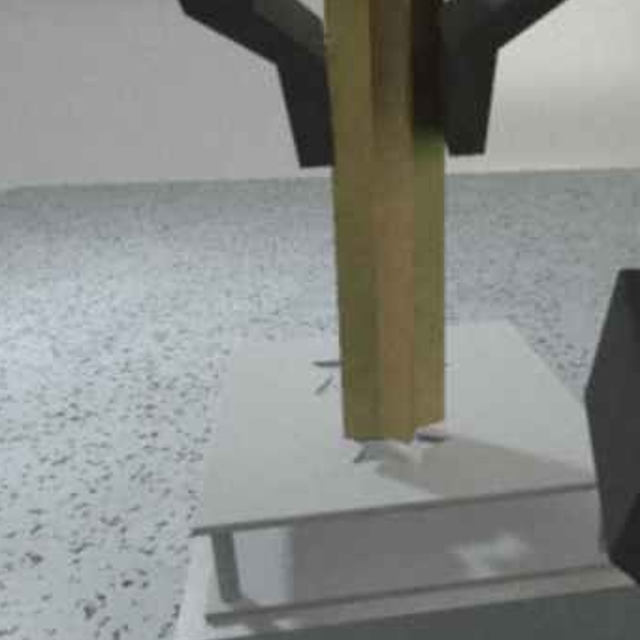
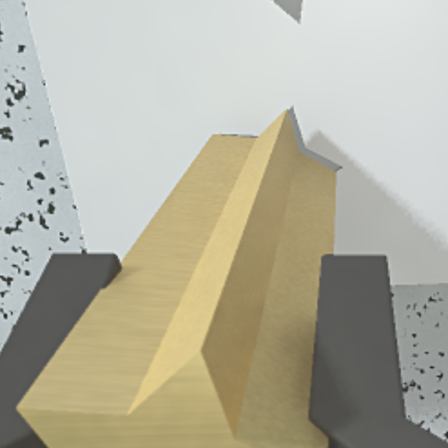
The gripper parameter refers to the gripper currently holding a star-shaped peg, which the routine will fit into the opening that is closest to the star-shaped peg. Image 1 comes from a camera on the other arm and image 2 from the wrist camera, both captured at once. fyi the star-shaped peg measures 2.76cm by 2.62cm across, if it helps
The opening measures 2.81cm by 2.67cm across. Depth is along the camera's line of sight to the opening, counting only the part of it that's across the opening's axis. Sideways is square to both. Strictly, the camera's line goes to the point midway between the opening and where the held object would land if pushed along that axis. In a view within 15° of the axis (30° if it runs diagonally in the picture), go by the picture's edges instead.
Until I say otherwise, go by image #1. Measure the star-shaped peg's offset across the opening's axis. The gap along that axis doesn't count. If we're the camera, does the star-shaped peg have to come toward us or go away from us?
toward us

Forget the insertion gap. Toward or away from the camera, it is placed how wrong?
Too far away from the camera

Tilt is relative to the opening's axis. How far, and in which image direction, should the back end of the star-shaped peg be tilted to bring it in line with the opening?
2.2° to the left

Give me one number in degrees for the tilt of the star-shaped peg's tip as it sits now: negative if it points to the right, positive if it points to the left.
+2.2°

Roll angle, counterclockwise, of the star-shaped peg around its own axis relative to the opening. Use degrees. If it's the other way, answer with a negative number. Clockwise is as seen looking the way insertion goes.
-2.6

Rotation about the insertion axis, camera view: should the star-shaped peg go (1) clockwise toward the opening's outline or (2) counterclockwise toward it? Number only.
2

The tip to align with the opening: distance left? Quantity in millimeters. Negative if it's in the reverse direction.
-1.1

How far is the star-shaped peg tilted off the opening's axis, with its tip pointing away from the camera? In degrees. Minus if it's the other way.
-0.6

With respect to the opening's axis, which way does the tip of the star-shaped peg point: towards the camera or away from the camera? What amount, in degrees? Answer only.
Towards, 0.6°
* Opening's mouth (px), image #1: (394, 444)
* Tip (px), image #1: (389, 423)
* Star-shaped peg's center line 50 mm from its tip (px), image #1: (384, 229)
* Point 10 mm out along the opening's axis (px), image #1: (392, 408)
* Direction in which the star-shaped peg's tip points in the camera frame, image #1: [0.01, 0.94, 0.33]
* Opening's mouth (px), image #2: (278, 169)
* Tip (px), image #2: (270, 172)
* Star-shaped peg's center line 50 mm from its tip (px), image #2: (242, 257)
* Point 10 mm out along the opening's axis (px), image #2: (273, 182)
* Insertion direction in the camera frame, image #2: [-0.01, -0.48, 0.88]
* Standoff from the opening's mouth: 5.5 mm
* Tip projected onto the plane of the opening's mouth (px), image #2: (273, 165)
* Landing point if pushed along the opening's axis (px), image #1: (390, 442)

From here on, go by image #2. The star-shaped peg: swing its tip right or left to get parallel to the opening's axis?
Right

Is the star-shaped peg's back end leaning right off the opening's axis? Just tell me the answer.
Yes
